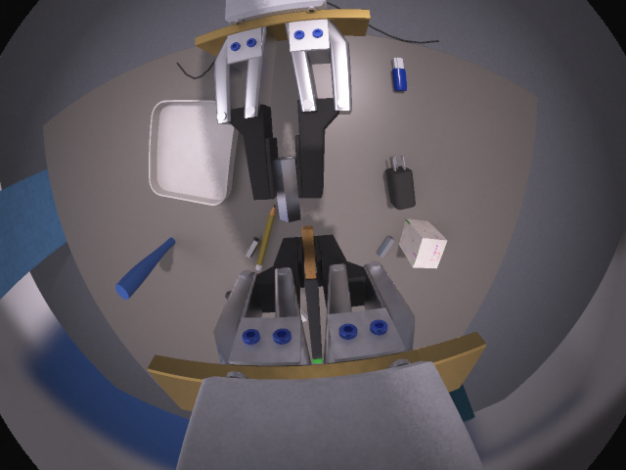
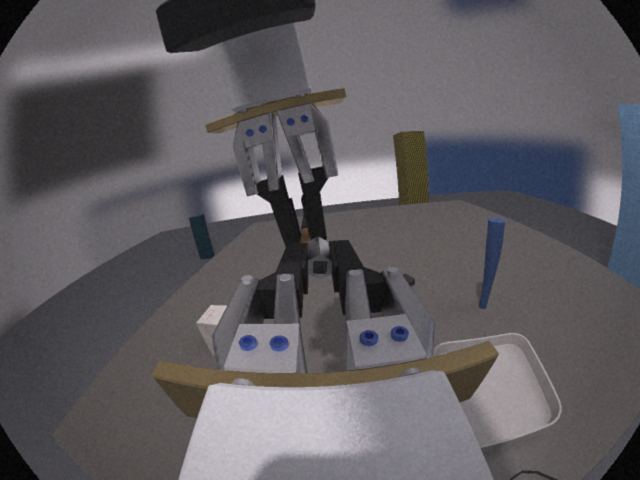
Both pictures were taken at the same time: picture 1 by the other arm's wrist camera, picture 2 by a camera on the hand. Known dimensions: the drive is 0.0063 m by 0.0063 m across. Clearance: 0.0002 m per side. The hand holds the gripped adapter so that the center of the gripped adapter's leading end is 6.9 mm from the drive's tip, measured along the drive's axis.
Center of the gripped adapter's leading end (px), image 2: (317, 246)
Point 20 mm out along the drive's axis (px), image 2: (305, 259)
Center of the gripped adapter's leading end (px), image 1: (292, 217)
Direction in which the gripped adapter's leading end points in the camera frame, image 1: [0.07, 0.88, 0.47]
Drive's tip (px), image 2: (306, 246)
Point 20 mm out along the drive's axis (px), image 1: (305, 192)
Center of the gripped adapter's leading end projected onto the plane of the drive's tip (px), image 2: (317, 242)
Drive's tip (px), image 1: (307, 227)

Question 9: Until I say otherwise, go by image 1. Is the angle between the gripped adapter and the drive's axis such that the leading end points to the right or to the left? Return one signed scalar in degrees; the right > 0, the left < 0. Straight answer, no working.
+1.1
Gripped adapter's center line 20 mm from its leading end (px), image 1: (288, 181)

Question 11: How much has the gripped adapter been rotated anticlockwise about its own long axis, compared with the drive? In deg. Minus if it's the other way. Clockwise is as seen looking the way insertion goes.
-12.8

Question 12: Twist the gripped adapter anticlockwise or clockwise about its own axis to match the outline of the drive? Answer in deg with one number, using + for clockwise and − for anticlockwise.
-12.8
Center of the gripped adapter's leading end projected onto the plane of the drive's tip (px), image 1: (293, 229)

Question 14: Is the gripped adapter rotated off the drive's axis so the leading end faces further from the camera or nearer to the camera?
Further

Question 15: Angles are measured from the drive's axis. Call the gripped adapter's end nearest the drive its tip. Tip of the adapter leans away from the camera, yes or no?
Yes

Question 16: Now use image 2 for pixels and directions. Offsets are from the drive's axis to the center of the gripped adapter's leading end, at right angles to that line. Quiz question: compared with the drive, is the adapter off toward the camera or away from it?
Toward it
